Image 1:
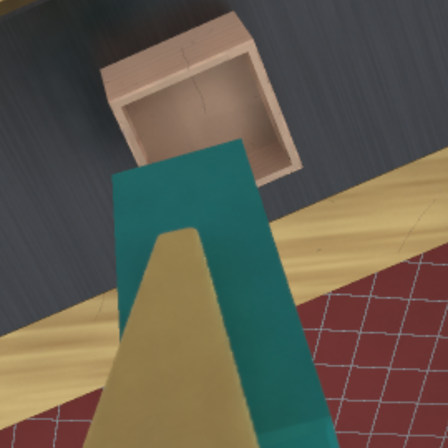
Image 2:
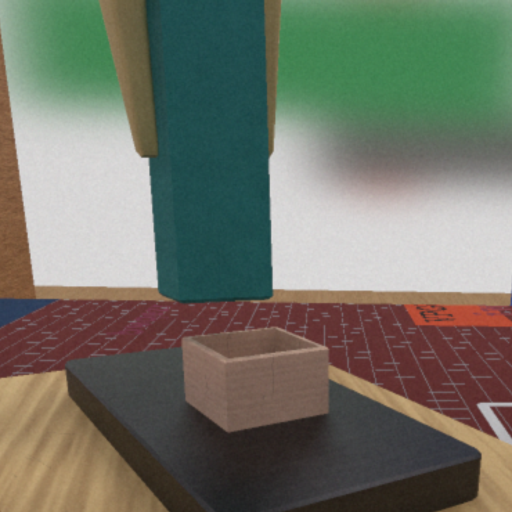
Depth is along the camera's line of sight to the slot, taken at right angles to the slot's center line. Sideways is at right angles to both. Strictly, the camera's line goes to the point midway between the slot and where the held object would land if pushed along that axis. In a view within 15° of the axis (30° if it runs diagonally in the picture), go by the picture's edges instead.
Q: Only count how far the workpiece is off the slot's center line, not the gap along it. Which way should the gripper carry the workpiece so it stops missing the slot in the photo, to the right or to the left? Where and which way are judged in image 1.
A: It should carry it to the right.
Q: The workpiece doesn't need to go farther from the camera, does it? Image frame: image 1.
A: No, it doesn't.
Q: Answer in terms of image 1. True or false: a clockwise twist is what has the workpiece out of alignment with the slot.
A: True
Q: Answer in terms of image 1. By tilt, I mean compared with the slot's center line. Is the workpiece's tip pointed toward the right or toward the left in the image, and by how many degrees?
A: Toward the right, 4°
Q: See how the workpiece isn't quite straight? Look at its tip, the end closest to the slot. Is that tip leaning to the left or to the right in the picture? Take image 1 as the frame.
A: Right
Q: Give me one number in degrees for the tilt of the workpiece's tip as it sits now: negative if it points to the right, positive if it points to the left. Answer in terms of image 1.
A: -4°
